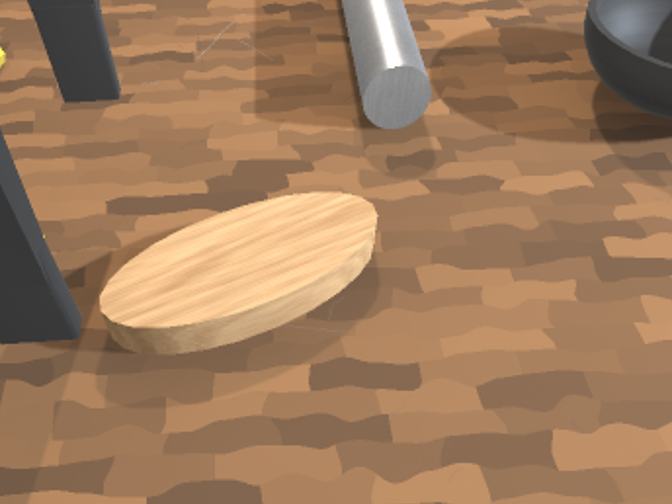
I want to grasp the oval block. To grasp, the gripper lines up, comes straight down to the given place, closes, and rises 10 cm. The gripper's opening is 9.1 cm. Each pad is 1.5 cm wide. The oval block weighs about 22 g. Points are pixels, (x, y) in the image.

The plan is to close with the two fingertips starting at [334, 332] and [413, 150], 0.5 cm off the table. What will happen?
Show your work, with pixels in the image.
Way in: clear.
The fingers overlap it by 0.8 cm from their tips.
They only catch its edge, so the first finger pushes it aside.
Answer: A finger catches its edge, and pushes it aside.
